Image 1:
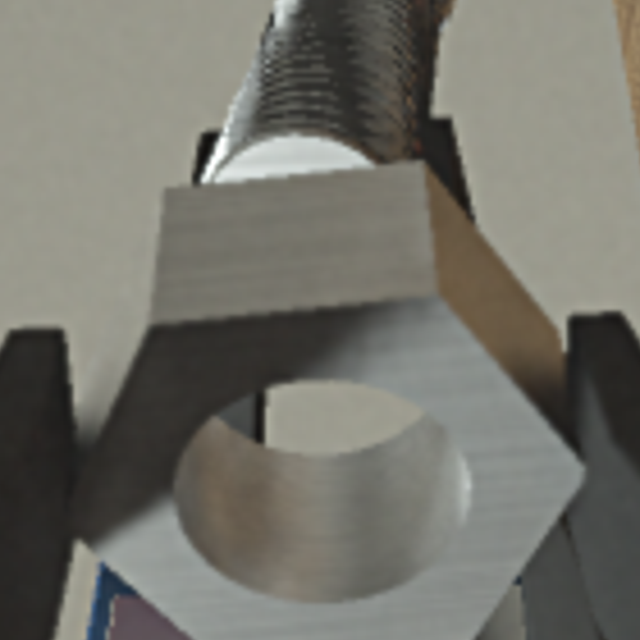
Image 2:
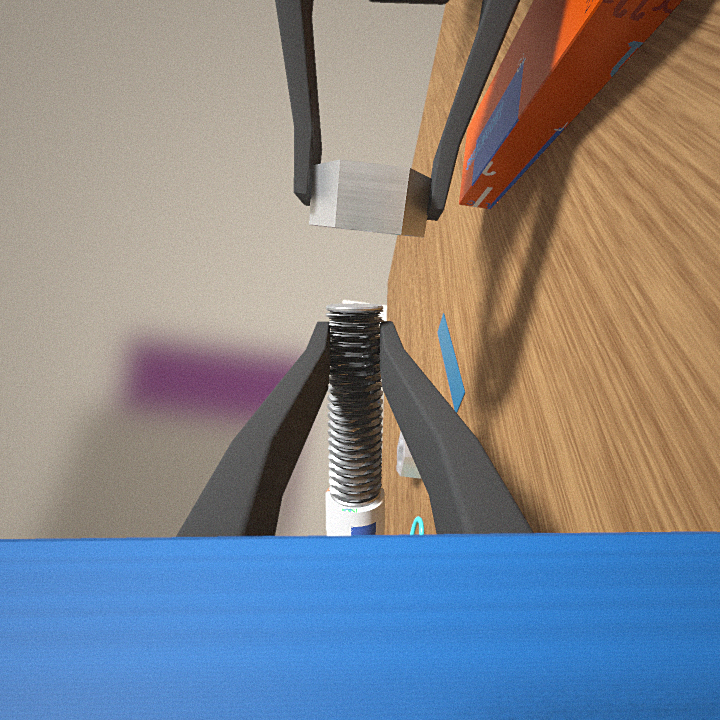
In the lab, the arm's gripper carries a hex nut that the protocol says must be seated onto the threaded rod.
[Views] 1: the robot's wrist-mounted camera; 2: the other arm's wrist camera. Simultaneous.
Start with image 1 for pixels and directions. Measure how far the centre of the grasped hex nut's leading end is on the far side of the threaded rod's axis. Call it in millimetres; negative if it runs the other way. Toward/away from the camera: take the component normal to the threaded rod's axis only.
-2.3

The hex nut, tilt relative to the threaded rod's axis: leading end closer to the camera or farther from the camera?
Closer

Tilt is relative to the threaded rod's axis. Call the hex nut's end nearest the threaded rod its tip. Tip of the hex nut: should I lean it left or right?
Right.

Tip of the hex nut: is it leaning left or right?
Left.

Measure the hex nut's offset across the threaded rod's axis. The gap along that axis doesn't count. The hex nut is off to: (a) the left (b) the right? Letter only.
b

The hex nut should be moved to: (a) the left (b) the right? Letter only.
a

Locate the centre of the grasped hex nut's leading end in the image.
[319, 352]

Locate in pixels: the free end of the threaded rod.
[303, 230]

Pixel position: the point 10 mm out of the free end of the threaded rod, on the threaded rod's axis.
[292, 274]

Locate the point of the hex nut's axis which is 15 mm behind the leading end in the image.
[321, 456]

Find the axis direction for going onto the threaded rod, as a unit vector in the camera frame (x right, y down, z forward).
[0.09, -0.55, 0.83]

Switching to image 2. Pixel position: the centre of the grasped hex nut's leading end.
[366, 231]

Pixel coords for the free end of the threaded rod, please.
[354, 305]

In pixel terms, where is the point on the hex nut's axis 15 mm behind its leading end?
[371, 188]

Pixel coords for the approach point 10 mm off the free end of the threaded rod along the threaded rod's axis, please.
[354, 279]

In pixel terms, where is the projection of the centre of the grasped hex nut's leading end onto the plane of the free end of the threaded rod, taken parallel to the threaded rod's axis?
[366, 304]

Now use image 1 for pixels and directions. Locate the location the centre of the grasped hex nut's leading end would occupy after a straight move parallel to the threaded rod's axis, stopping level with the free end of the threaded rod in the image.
[347, 221]
